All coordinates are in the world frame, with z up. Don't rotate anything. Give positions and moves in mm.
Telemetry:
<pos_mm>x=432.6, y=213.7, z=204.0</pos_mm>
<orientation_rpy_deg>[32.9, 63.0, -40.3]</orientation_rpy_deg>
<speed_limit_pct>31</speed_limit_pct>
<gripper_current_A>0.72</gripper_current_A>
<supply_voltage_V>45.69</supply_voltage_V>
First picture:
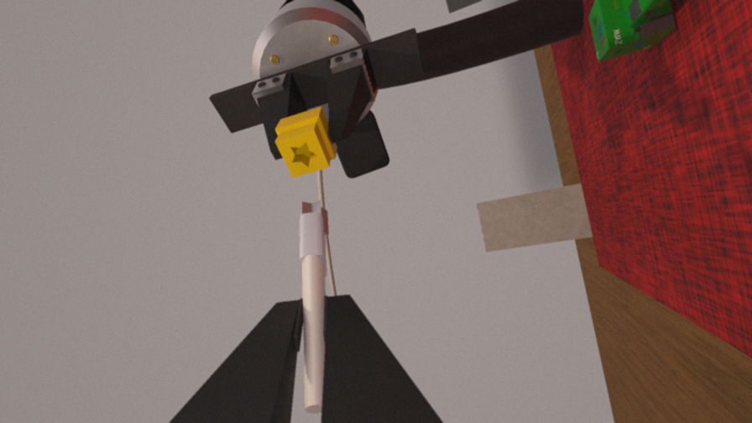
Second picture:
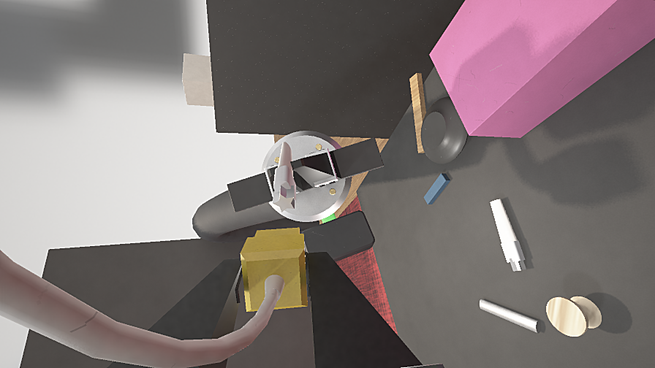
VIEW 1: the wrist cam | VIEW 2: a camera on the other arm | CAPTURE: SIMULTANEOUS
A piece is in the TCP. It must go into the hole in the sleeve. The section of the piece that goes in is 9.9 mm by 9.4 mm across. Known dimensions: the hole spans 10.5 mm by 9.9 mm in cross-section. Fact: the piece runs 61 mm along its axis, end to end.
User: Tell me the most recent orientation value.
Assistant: [32.9, 63.0, -40.3]

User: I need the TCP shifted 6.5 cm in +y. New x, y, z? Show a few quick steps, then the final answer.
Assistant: Now at x=432.6, y=213.7, z=204.0
Move by x=0.0, y=65.0, z=0.0
x: 432.6 + 0.0 = 432.6
y: 213.7 + 65.0 = 278.7
z: 204.0 + 0.0 = 204.0
Answer: x=432.6, y=278.7, z=204.0
